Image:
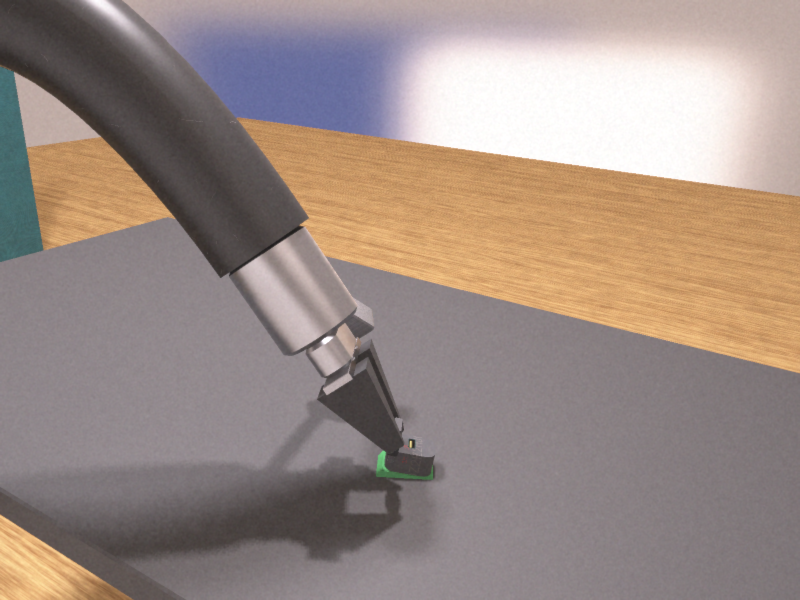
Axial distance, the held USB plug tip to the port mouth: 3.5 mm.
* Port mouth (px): (411,443)
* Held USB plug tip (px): (390,456)
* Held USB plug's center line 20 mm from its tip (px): (394,440)
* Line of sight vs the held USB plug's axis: 39.6°
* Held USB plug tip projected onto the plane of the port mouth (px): (390,460)

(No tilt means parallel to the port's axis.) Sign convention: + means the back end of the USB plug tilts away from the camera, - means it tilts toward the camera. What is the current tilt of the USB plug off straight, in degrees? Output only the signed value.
-15.6

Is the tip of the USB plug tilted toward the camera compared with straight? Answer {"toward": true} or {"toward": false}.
{"toward": false}

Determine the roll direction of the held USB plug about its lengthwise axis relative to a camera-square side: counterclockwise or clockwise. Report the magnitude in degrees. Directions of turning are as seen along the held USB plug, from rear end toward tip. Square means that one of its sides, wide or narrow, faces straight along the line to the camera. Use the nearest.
Hard to tell from this view: probably between 18.0° clockwise and 11.0° counterclockwise. A closer look or another angle would help.

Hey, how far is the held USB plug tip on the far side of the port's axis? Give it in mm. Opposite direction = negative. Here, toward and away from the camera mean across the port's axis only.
-30

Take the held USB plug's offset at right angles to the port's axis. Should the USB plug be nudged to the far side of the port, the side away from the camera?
Yes

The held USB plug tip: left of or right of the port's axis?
Left

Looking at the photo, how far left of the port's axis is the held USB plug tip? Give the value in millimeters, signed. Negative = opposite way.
14

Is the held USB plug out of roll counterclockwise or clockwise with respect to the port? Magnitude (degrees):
Unclear from this view: probably between 4.0° clockwise and 26.0° counterclockwise. I'd look again from closer, or from another side.
